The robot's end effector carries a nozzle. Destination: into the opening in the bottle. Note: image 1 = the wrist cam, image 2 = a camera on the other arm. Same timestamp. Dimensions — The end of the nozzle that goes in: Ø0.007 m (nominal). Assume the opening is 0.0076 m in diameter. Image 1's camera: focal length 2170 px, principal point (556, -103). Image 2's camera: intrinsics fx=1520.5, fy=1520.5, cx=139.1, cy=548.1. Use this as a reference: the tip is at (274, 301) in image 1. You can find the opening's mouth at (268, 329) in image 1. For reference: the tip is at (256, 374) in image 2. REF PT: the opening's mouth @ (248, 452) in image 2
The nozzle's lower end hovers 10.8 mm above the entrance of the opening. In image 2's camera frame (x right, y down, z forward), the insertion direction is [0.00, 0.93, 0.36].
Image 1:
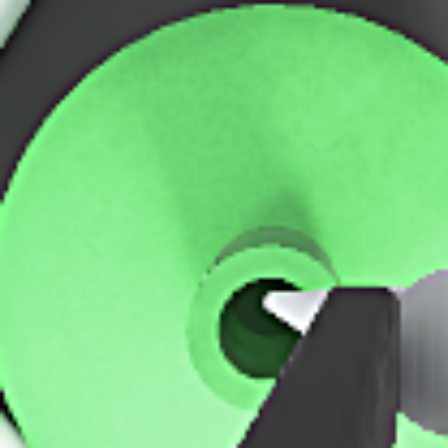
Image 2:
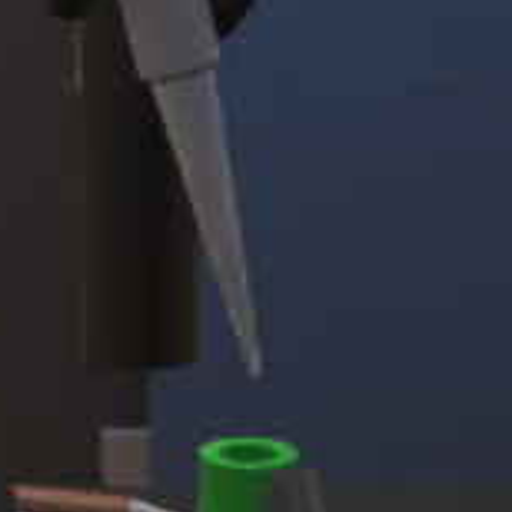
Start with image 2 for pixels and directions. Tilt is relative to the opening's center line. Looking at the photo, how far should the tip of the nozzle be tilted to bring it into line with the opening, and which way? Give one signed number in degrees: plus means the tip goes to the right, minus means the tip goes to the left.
-15°
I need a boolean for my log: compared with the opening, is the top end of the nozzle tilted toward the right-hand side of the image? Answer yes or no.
no
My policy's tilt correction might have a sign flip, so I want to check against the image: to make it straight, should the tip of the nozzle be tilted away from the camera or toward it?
The tip should be tilted toward the camera.
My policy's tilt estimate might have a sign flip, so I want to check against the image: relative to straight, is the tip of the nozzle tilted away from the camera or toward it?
The tip is tilted away from the camera.
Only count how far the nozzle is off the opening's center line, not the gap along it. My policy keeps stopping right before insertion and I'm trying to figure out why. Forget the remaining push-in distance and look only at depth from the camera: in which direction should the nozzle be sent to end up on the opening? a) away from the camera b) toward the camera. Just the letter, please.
a
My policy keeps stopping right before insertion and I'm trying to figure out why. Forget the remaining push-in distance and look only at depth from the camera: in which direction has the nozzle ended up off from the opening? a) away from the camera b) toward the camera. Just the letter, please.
b
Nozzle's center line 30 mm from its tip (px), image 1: (414, 339)
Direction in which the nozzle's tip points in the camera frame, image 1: [-0.39, 0.10, 0.92]
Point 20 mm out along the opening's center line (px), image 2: (252, 293)
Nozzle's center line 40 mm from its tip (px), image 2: (173, 38)
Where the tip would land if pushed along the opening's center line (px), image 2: (253, 459)
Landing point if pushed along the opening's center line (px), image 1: (275, 290)
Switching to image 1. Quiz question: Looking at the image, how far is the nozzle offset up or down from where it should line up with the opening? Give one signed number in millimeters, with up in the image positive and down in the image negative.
+3 mm
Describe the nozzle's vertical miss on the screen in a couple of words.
Too far up
